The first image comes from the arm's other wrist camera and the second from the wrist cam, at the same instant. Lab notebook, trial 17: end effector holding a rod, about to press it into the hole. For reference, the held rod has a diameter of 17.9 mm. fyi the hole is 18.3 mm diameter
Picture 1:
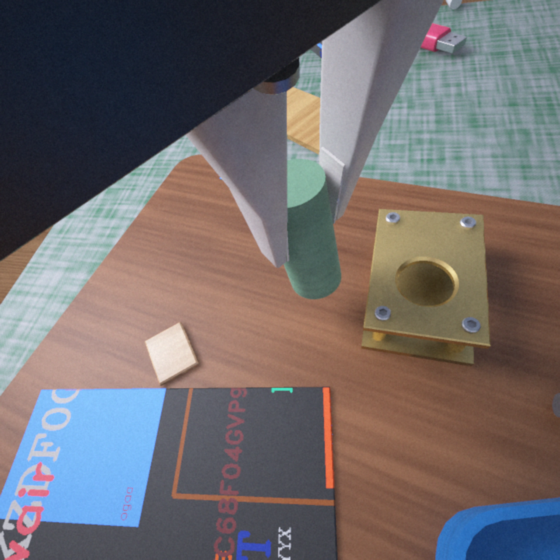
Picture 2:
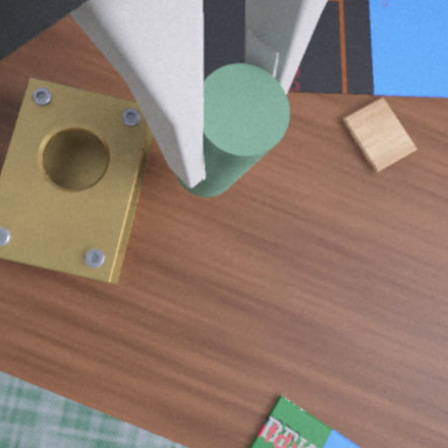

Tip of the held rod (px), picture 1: (315, 277)
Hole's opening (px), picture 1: (426, 280)
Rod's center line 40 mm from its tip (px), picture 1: (292, 191)
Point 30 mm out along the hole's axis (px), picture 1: (448, 220)
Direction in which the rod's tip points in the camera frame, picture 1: [0.24, 0.53, 0.81]
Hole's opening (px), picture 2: (73, 157)
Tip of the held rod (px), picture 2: (205, 165)
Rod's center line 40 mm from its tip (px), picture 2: (239, 114)
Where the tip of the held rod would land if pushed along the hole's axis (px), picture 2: (204, 168)
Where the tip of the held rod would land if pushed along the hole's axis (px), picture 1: (316, 281)
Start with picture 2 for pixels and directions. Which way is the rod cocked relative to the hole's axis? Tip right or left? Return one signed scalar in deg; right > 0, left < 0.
-4
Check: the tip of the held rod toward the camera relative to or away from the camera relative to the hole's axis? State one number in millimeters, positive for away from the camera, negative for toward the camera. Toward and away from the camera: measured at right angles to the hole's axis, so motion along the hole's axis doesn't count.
-11
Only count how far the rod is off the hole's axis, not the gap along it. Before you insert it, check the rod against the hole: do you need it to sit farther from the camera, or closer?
Farther
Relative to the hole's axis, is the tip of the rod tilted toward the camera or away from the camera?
Away
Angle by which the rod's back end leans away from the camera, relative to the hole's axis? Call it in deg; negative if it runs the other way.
-3
